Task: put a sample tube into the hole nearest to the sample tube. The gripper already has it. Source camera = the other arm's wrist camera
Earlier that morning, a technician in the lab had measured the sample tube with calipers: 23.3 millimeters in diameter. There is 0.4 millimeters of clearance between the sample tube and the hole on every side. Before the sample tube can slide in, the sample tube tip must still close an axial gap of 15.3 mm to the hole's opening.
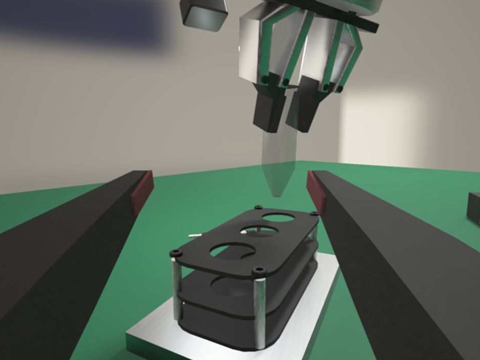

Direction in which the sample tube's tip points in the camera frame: [-0.03, 0.99, 0.17]
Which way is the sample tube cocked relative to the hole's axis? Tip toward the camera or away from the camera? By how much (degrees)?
Away, 1°
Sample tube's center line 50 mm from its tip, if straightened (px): x=277, y=124
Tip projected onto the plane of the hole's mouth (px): x=276, y=217
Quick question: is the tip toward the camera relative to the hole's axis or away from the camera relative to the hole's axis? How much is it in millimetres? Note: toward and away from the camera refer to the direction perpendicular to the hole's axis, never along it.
Can't tell exactly from this view: probably between 4.0 mm toward and 7.0 mm away. I'd look again from closer, or from another side.
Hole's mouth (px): x=278, y=216
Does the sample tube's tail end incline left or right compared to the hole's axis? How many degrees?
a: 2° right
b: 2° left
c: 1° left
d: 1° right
a
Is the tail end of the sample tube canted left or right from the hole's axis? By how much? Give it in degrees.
Right, 2°
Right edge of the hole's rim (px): x=295, y=217
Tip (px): x=276, y=196
